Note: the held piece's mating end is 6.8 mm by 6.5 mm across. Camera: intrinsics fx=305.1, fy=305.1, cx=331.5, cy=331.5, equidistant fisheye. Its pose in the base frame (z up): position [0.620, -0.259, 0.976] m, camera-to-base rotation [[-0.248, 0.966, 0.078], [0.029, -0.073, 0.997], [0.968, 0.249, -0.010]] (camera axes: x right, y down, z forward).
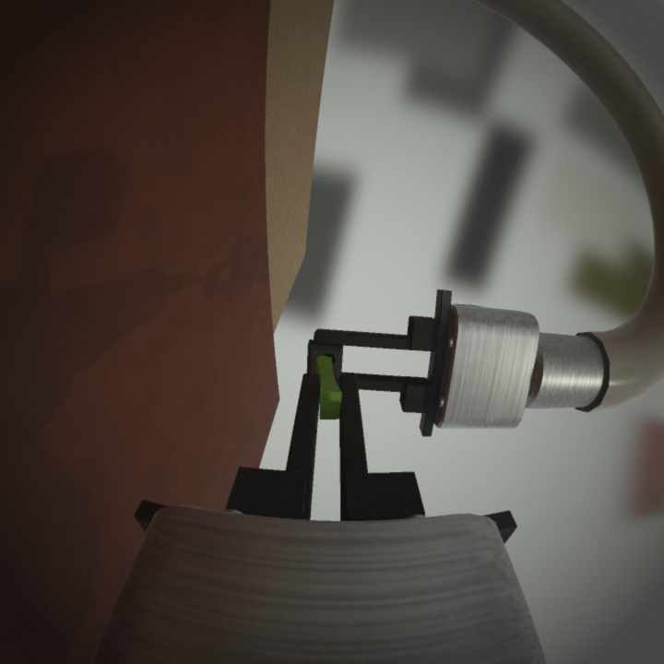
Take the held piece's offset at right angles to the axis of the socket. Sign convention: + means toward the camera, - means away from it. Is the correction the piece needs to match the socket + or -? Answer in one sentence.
The correction is -.
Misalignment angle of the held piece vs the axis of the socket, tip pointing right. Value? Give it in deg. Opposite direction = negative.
-3.6
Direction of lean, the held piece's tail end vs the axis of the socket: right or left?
Right
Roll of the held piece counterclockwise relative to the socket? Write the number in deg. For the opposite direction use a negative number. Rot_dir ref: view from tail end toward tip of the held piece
1.6
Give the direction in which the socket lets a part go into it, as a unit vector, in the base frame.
[-0.10, 0.99, -0.07]
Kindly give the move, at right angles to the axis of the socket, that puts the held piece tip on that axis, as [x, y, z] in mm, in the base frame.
[1.5, 0.4, 3.2]
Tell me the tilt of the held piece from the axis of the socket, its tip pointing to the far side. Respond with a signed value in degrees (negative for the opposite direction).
-0.1
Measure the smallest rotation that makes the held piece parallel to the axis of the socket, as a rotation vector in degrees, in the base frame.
[4, 0, 1]
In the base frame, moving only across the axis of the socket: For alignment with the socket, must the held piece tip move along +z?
Yes
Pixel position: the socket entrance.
(328, 359)
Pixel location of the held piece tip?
(323, 361)
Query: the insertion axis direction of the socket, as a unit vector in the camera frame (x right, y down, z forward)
[-0.01, -0.18, 0.98]
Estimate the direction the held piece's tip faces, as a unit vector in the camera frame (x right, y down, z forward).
[-0.07, -0.19, 0.98]
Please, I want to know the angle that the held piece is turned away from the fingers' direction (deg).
12.0°
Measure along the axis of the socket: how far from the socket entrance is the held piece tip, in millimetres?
10.7 mm
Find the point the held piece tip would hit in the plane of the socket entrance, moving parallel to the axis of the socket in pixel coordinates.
(323, 355)
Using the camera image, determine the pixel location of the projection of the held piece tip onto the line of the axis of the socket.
(328, 365)
